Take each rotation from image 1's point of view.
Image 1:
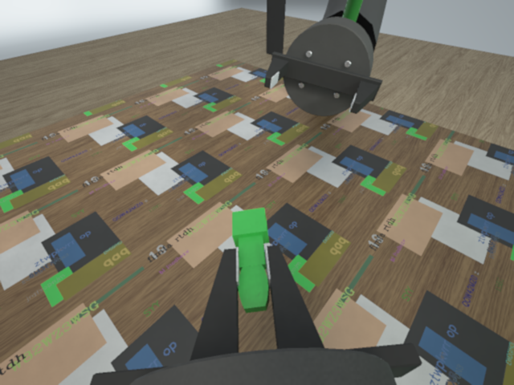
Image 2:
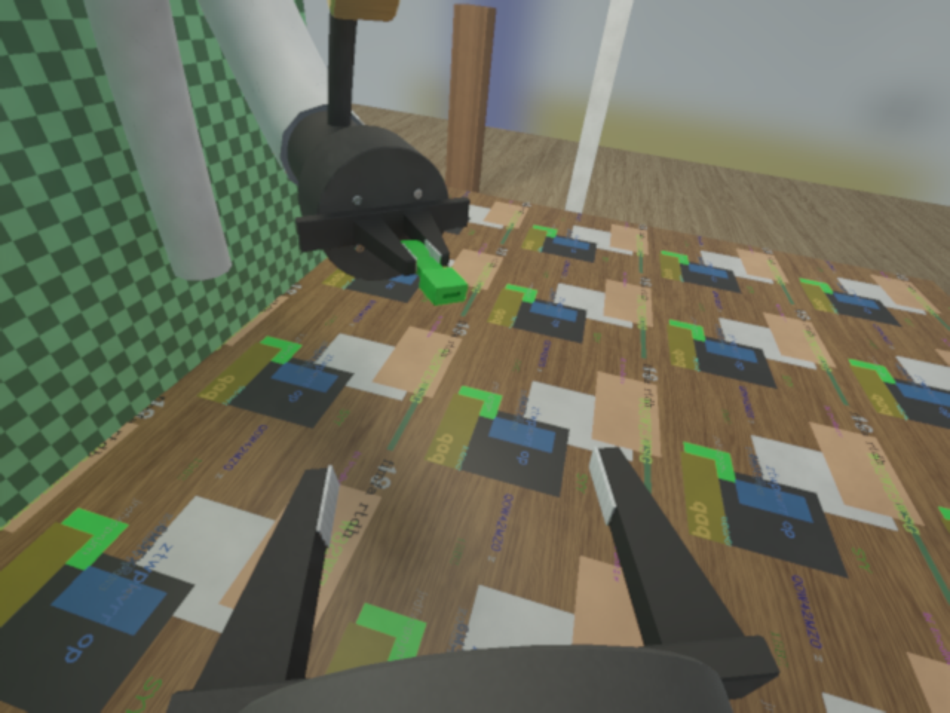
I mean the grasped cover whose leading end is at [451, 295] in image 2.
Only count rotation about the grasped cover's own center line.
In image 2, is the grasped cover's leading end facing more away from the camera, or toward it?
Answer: Toward
